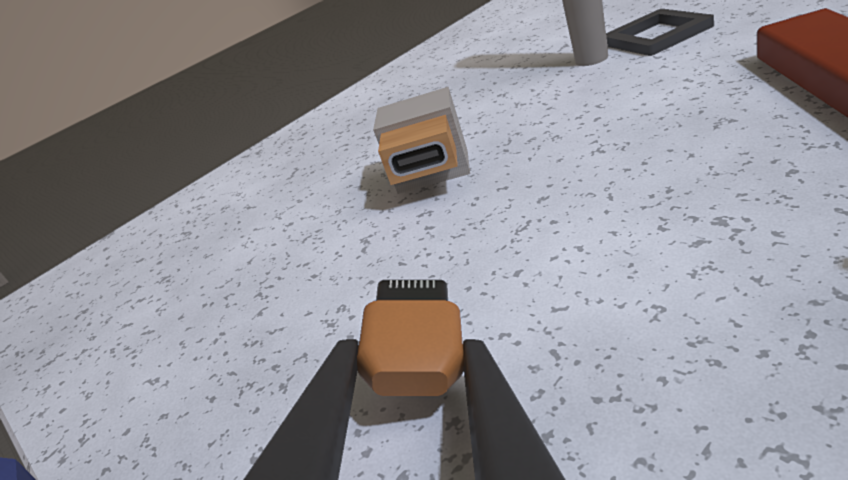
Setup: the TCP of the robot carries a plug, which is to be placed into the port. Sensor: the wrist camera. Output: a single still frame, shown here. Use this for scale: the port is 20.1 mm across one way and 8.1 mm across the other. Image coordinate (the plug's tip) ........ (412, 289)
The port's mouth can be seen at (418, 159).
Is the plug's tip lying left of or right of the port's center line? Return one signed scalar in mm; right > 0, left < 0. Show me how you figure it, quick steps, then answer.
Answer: Tip at (412, 289), port at (418, 159)
Gap along the axis ≈ 74.2 mm
Pushed straight in, it lands at (417, 170)
Its miss has a component of 0.1 px left
Scale that way ≈ 2.64 px/mm
Offset = 0.1 / 2.64 = 0.0 mm
Answer: 0.0
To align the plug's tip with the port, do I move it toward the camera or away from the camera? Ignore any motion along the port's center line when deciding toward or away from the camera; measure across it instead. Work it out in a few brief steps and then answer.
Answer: Tip at (412, 289), port at (418, 159)
Gap along the axis ≈ 74.2 mm
Pushed straight in, it lands at (417, 170)
Its miss has a component of 11.8 px away from the camera
Scale that way ≈ 2.39 px/mm
Offset = 11.8 / 2.39 = 4.9 mm
Answer: toward
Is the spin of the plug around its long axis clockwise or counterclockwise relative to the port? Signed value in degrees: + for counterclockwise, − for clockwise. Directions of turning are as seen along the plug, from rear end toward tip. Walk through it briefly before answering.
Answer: Across its tip, its midline runs from (377, 289) to (447, 289)
Matched to the port, that would run from (379, 298) to (446, 281)
So it's rolled about 18° clockwise
Answer: -18
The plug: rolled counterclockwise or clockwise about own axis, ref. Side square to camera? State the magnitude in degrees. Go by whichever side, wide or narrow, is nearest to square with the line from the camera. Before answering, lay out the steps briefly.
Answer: Across its tip, its midline runs from (377, 289) to (447, 289)
Square to the camera, that would run from (377, 288) to (447, 290)
So it's rolled about 2° counterclockwise
Answer: counterclockwise, 2°
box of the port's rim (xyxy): [389, 142, 446, 175]
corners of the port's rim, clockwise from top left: (389, 156), (440, 142), (446, 161), (396, 175)
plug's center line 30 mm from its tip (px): (410, 365)
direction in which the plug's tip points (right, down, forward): [0.00, -0.53, 0.85]
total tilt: 1°
